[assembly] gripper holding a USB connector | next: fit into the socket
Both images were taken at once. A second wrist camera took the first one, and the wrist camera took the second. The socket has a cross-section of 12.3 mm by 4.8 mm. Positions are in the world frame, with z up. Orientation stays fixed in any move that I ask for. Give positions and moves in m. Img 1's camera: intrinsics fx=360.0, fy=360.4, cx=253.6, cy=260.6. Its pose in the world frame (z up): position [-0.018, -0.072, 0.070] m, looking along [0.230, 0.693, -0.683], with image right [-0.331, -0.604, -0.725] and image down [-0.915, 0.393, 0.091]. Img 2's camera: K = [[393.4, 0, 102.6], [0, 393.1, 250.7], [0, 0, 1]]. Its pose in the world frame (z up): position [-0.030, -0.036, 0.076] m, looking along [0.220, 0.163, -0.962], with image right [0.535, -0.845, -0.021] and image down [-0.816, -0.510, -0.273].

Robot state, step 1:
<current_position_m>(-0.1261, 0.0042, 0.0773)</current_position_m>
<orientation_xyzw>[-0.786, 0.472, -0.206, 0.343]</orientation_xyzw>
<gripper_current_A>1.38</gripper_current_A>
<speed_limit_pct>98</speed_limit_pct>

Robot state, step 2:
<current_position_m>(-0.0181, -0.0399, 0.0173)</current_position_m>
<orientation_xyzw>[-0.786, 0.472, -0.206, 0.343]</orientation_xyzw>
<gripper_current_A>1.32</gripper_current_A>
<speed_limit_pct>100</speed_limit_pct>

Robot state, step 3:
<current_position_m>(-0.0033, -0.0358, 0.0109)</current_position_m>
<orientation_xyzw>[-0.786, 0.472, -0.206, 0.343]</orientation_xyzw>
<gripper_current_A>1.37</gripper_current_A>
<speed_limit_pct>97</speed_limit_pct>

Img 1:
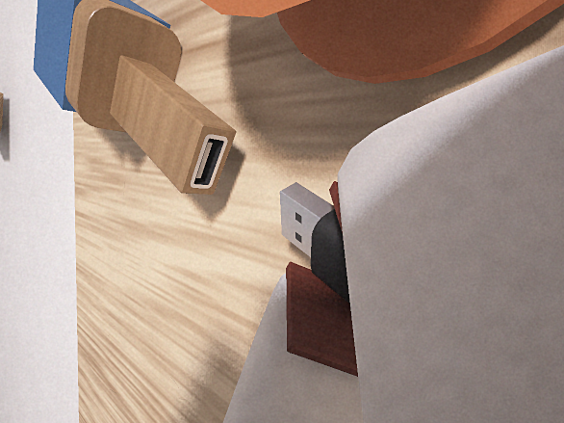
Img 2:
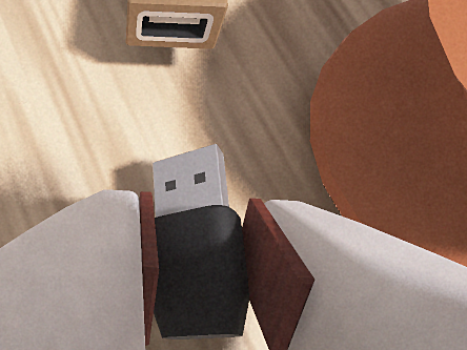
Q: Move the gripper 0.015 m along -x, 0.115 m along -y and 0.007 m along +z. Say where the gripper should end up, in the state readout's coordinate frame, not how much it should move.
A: (-0.0183, -0.1508, 0.0179)
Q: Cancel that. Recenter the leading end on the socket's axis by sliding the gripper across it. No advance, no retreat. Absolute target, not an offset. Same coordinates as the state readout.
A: (-0.0050, -0.0327, 0.0134)
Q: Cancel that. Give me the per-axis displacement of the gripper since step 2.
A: (0.0148, 0.0041, -0.0064)
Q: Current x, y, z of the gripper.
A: (-0.0033, -0.0358, 0.0109)
